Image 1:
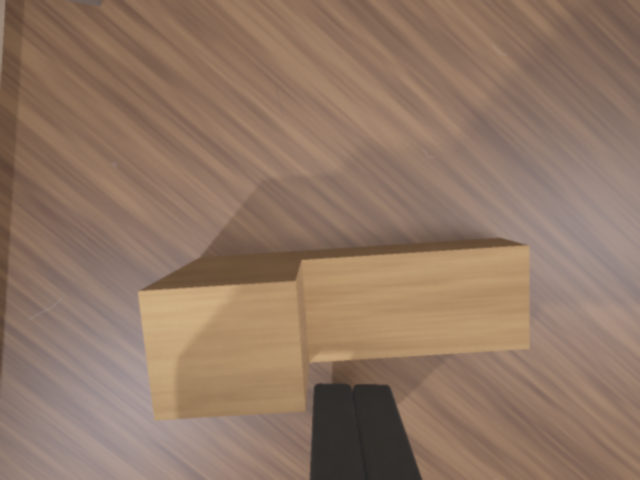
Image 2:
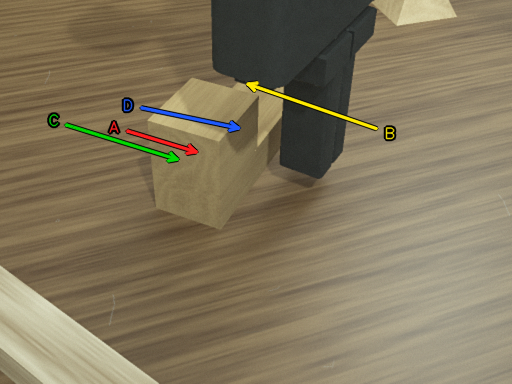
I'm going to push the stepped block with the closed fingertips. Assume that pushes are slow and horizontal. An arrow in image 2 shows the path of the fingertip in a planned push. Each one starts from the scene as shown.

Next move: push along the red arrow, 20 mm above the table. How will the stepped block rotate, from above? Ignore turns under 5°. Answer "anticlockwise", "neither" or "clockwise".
anticlockwise

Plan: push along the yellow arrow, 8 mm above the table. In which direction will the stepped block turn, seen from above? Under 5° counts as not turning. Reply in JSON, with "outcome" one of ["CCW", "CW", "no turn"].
{"outcome": "CCW"}
